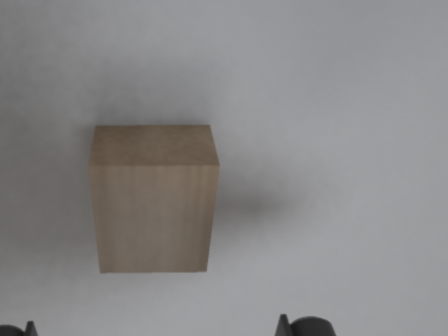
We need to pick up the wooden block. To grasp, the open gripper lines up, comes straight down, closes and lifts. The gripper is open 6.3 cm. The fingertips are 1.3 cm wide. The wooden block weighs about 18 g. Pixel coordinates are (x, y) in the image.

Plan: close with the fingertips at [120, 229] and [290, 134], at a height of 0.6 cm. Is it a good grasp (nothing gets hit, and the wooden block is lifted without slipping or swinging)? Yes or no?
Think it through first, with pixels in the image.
Way in: a finger hits the wooden block at [128, 272].
Answer: No
